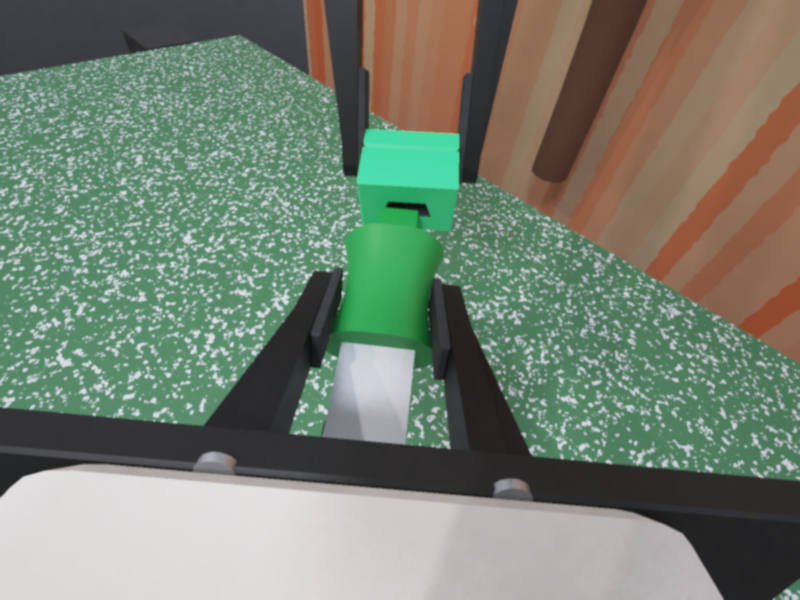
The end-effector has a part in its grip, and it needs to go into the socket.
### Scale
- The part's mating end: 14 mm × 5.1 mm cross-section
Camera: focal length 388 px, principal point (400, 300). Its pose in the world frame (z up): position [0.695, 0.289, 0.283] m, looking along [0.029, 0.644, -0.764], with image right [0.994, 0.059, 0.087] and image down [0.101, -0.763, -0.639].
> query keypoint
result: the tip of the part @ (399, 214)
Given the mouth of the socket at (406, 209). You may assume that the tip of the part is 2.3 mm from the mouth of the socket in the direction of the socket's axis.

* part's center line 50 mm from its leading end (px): (374, 378)
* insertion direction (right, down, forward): [0.08, -0.88, 0.48]
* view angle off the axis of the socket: 48 degrees
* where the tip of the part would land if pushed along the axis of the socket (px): (400, 208)
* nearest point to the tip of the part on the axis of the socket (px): (406, 215)
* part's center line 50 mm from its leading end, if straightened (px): (383, 379)
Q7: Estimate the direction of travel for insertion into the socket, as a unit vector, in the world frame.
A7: [0.00, 0.98, 0.20]
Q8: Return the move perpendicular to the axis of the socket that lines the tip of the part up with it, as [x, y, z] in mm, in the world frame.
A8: [1.9, 0.0, 0.0]
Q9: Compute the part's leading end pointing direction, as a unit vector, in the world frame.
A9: [0.04, 0.98, 0.20]
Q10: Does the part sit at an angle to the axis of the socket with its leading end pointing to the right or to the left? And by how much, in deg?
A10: right, 2 degrees
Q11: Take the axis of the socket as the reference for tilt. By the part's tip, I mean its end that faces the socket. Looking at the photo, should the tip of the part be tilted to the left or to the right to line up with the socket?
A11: To the left.
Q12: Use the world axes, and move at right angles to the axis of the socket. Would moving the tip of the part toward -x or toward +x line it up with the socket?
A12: +x
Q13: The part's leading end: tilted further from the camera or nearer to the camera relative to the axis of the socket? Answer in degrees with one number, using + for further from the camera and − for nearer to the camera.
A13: 0
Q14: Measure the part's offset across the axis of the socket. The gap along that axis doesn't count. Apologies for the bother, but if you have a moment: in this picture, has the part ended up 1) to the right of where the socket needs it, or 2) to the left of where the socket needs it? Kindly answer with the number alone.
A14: 2
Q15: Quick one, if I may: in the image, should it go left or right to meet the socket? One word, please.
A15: right
